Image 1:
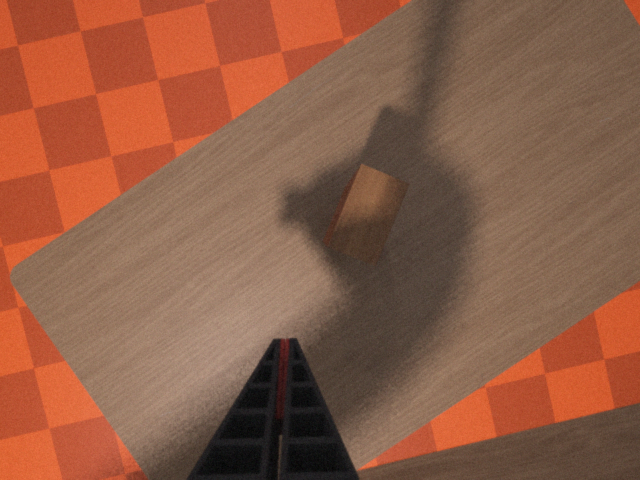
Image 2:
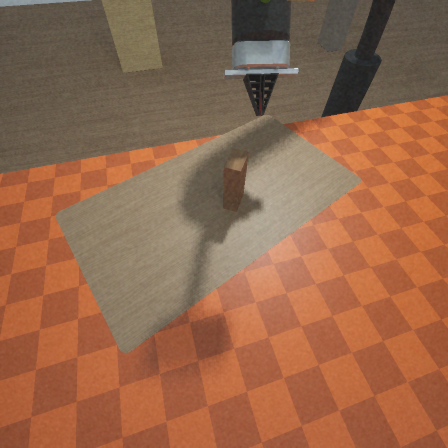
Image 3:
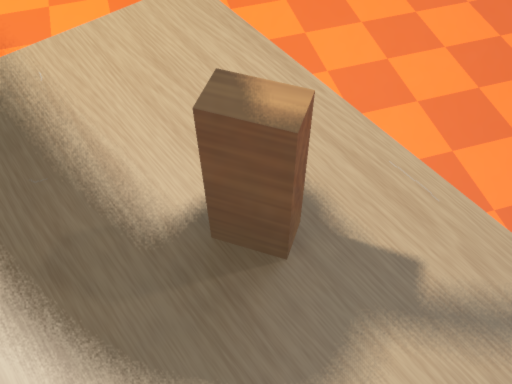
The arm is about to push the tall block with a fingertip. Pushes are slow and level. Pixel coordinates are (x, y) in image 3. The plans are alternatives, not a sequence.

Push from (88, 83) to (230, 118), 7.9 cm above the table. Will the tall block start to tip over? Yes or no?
Yes

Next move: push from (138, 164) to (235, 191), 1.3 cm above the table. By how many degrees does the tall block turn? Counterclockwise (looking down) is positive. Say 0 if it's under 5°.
-11

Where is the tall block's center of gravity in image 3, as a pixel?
(255, 174)
